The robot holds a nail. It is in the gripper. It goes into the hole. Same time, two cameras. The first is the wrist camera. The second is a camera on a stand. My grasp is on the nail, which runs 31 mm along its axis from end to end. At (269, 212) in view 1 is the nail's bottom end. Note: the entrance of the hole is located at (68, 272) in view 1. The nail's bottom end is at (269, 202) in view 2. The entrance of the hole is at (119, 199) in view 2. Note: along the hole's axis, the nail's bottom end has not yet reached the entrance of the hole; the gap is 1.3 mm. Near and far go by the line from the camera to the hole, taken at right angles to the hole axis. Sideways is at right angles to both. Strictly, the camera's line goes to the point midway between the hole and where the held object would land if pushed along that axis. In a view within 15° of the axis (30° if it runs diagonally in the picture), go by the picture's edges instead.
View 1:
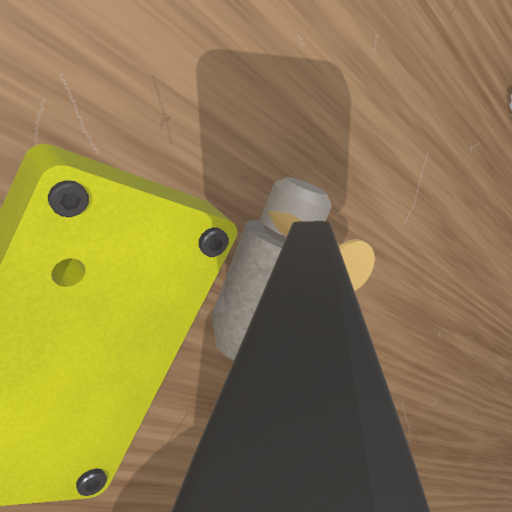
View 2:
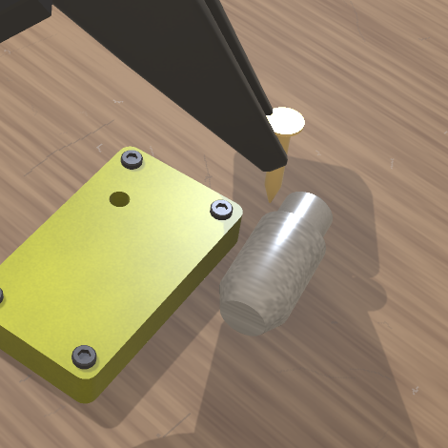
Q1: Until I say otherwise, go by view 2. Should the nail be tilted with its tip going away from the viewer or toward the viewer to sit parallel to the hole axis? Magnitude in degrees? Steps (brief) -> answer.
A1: Tip at (269, 202)
30 mm back along its center line: (283, 124)
If it were straight, that would be at (284, 129)
The difference has a component of 4.7 px away from the viewer
At about 2.63 px/mm, that's 4.7 / 2.63 = 1.8 mm
Its back end leans asin(1.8 / 30) = 3° that way, so its tip points toward the viewer
So: Away, 3°

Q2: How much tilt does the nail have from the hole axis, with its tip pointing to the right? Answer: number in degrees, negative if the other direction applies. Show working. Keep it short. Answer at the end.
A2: Tip at (269, 202)
30 mm back along its center line: (283, 124)
If it were straight, that would be at (284, 129)
The difference has a component of 1.4 px to the left
At about 3.77 px/mm, that's 1.4 / 3.77 = 0.4 mm
Its back end leans asin(0.4 / 30) = 1° that way, so its tip points to the right
So: 1

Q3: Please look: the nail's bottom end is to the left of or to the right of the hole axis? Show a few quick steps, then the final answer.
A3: Tip at (269, 202), hole at (119, 199)
Gap along the axis ≈ 1.3 mm
Pushed straight in, it lands at (269, 204)
Its miss has a component of 149.3 px to the right
Scale that way ≈ 3.47 px/mm
Offset = 149.3 / 3.47 = 43.0 mm
So: Right
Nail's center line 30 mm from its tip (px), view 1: (348, 264)
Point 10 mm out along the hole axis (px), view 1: (83, 298)
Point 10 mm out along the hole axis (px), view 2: (120, 176)
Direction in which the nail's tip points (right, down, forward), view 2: [0.02, 0.68, 0.73]
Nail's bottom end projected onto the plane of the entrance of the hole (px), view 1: (266, 209)

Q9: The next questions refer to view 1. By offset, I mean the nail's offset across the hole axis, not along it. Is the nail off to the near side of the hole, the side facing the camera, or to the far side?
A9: far

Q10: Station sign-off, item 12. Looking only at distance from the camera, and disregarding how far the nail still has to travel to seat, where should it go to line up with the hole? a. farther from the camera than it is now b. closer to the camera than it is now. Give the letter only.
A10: b
